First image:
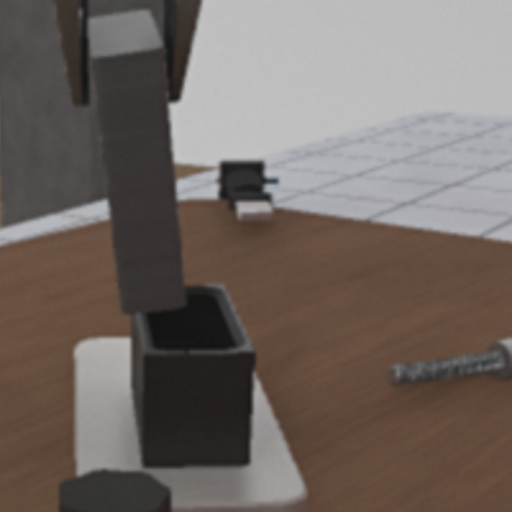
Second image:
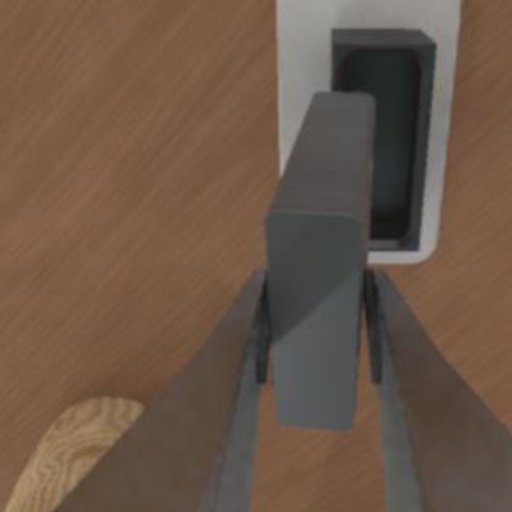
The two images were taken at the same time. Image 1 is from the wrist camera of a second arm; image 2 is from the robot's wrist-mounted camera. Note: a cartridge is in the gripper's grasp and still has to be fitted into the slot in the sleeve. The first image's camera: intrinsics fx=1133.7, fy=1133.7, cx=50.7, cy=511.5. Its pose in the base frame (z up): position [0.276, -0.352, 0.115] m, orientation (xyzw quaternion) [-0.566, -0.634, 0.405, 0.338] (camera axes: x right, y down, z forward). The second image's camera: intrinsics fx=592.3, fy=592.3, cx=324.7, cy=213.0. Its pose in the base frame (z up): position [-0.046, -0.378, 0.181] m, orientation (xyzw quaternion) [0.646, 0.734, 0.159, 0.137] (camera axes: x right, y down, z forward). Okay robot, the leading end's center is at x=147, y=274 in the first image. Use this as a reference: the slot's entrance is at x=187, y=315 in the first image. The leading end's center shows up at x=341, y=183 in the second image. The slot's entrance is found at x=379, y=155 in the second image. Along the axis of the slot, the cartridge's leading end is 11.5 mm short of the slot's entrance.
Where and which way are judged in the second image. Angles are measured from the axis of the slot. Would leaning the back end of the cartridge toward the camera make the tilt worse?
No

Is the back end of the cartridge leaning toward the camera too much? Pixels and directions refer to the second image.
No

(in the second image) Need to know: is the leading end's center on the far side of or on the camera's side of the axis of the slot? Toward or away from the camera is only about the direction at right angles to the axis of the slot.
Far side

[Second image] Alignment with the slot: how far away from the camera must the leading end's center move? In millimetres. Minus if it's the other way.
-1.3

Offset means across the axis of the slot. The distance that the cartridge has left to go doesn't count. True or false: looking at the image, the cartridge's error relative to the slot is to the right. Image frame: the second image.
False

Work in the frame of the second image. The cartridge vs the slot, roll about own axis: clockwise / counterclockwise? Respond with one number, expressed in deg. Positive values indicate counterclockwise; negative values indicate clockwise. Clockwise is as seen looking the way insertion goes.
0

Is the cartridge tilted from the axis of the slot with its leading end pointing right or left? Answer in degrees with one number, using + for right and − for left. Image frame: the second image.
+8

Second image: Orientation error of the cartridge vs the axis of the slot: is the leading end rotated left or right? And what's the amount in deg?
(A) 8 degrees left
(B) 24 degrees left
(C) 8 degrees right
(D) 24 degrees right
C
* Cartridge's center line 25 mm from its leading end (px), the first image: x=136, y=170
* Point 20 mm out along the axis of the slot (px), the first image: x=189, y=234
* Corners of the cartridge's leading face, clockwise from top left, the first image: x=113, y=245, x=170, y=237, x=187, y=307, x=121, y=316
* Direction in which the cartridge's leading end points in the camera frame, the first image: [0.14, 0.84, 0.53]
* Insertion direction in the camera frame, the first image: [0.03, 0.90, 0.44]
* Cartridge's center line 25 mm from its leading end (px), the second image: x=331, y=237
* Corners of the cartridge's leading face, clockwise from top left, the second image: x=311, y=90, x=376, y=93, x=367, y=263, x=312, y=259
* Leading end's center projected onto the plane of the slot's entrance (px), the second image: x=340, y=167
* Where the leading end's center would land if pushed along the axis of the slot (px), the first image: x=147, y=320

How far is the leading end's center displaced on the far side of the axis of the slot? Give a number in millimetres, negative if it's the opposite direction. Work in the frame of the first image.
-4.2
